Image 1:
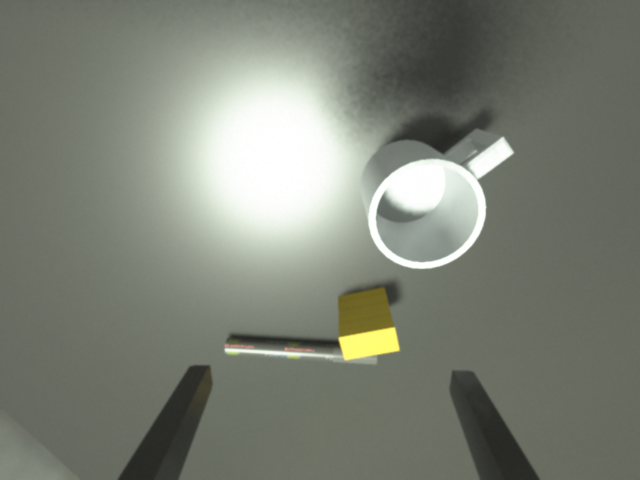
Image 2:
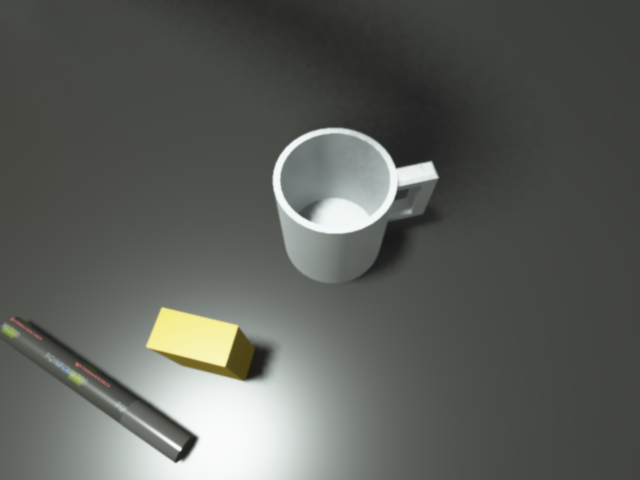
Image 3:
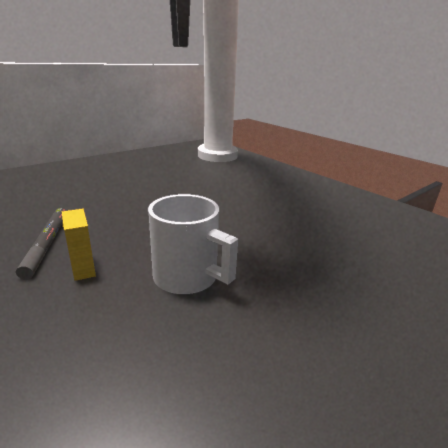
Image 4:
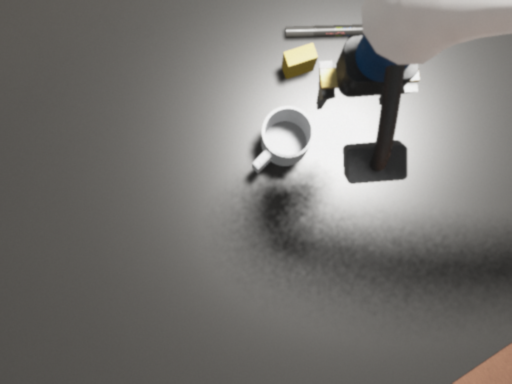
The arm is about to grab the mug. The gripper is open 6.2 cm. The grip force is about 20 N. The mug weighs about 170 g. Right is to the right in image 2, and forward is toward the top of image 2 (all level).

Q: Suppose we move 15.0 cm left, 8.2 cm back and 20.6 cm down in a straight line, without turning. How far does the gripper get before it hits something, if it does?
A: All the way
